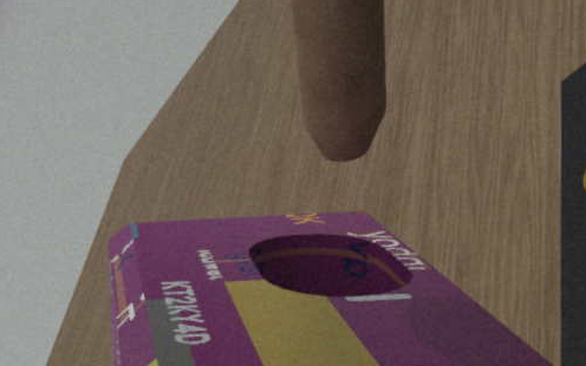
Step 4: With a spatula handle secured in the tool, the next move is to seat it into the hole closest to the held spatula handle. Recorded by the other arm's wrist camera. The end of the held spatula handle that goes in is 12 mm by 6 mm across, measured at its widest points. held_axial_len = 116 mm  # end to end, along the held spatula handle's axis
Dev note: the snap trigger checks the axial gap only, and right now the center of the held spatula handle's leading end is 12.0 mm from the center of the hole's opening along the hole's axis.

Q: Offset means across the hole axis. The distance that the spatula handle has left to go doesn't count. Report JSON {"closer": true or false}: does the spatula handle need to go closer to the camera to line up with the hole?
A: {"closer": false}
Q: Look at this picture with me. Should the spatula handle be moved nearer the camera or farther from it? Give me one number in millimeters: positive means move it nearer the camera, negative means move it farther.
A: -5 mm
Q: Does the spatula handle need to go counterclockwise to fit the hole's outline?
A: Yes
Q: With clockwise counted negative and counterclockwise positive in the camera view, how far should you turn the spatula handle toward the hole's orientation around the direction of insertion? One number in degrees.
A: +11°
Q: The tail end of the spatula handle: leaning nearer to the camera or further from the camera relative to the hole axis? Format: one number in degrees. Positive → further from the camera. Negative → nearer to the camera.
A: -23
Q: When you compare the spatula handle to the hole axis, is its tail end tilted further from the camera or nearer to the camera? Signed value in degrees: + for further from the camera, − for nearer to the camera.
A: -23
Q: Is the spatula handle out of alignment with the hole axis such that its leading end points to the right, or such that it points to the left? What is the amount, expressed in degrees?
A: right, 6 degrees
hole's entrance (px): (325, 262)
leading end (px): (343, 136)
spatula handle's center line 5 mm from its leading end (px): (339, 80)
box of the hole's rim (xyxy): [248, 234, 413, 296]
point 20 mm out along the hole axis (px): (341, 26)
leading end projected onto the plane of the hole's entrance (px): (333, 278)
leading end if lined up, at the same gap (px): (334, 126)
